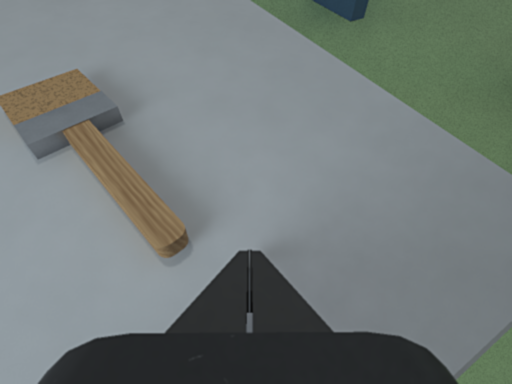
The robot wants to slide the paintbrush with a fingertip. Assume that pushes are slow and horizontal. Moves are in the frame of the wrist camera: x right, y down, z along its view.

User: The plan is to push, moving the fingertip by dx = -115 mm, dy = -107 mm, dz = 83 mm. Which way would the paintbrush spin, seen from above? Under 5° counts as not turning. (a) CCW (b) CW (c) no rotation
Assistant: a

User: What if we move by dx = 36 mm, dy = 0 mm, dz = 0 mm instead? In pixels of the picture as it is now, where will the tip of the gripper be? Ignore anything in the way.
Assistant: (320, 258)
